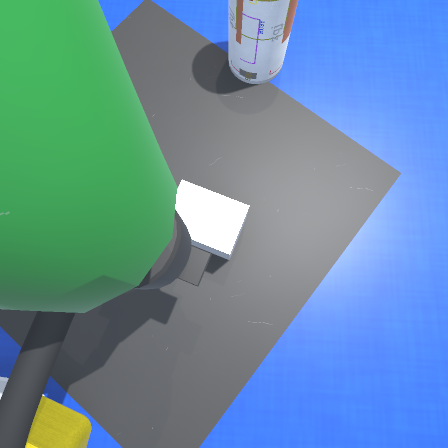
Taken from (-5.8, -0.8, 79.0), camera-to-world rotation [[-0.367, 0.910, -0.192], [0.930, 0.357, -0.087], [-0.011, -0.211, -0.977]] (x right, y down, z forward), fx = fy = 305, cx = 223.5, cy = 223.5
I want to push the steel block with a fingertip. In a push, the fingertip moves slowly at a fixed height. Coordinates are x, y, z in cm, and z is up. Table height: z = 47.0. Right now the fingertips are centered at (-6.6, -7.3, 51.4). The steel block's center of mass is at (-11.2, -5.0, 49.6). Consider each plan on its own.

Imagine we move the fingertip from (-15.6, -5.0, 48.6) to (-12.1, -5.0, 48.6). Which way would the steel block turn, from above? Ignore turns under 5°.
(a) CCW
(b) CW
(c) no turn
c

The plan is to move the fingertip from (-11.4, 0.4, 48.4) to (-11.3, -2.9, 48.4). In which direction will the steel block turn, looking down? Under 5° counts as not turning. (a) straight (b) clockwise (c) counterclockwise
a

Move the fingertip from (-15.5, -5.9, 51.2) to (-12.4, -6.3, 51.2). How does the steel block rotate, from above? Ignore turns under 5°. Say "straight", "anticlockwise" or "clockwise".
anticlockwise

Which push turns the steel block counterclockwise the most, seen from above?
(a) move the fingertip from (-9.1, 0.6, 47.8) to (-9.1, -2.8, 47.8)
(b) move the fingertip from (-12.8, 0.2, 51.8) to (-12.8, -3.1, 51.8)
(b)
